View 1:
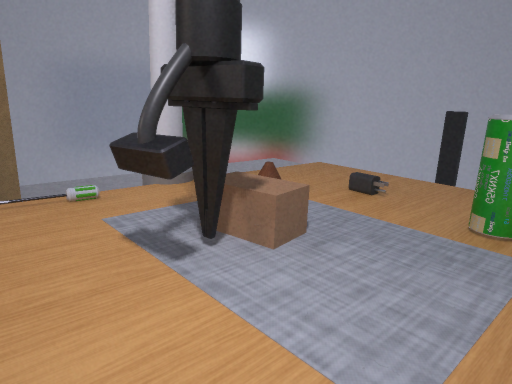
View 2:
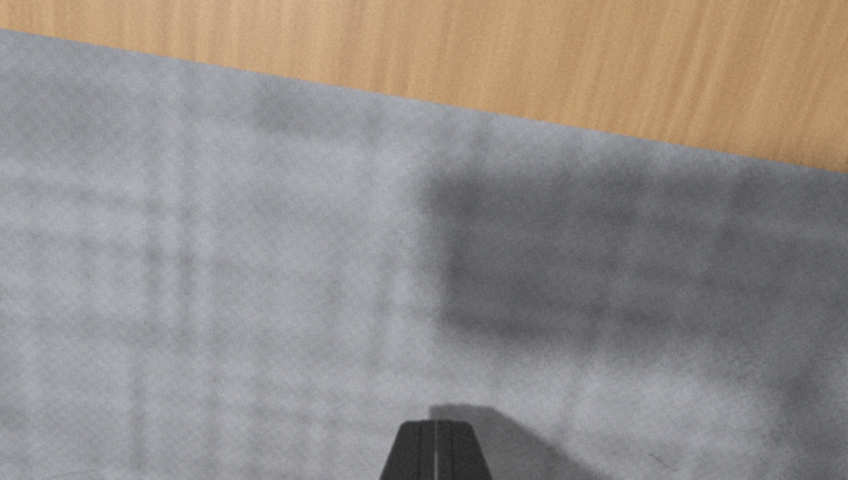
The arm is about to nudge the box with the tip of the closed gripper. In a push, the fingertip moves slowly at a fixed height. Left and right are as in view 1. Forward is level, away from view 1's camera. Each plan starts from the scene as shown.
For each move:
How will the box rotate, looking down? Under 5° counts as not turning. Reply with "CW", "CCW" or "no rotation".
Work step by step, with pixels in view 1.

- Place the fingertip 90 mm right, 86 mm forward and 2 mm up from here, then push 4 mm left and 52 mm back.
Center of mass: (253, 205)
Path: (293, 211) to (293, 226)
Looking along the push, its line passes 45 mm left of the center of mass.
Pushing on the left turns it clockwise.
Answer: CW

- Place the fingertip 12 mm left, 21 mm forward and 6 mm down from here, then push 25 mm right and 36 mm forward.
Center of mass: (253, 205)
Path: (200, 234) to (227, 223)
Looking along the push, its line passes 25 mm left of the center of mass.
Pushing on the left turns it clockwise.
Answer: CW

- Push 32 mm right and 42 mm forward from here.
Center of mass: (253, 205)
Path: (208, 237) to (243, 223)
The line of the push goes through the center of mass.
That leaves almost no lever to turn it.
Answer: no rotation

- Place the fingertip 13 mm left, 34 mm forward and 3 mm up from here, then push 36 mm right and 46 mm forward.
Center of mass: (253, 205)
Path: (201, 221) to (237, 210)
Looking along the push, its line passes 31 mm left of the center of mass.
Pushing on the left turns it clockwise.
Answer: CW

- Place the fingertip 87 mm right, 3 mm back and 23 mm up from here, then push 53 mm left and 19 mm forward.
Center of mass: (253, 205)
Path: (300, 218) to (245, 210)
Looking along the push, its line passes 38 mm left of the center of mass.
Pushing on the left turns it clockwise.
Answer: CW
